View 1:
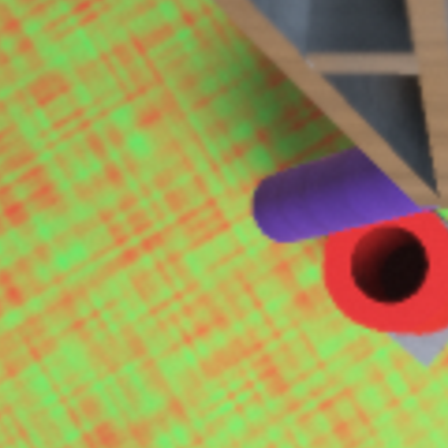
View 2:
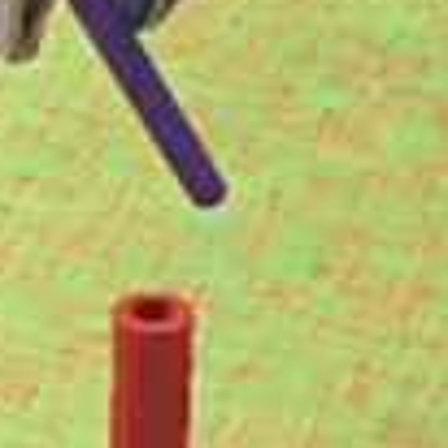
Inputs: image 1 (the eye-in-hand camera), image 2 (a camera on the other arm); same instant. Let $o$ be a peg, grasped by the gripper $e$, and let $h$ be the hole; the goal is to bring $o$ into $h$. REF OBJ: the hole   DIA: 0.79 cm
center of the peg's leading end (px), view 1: [284, 207]
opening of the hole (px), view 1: [389, 264]
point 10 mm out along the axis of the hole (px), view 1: [379, 259]
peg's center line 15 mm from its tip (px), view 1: [360, 186]
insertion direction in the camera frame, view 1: [0.02, 0.03, 1.00]
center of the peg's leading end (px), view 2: [208, 193]
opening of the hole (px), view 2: [153, 310]
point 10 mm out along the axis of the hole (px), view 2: [154, 257]
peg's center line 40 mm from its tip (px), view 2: [108, 27]
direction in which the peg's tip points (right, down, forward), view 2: [0.37, 0.57, 0.73]
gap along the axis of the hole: 21.2 mm
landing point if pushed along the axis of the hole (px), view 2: [203, 308]
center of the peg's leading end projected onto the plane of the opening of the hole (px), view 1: [317, 224]
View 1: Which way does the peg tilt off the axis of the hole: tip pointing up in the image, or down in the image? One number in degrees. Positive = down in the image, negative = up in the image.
3
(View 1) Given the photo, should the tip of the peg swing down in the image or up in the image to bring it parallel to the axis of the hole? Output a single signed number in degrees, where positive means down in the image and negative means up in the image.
-3
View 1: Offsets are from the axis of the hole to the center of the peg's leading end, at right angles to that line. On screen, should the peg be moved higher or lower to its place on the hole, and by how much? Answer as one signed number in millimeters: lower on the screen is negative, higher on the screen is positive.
-4.0 mm
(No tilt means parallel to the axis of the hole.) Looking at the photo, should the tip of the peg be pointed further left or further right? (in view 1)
It should be pointed further right.
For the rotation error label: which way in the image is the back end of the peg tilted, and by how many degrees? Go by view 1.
Right, 33°
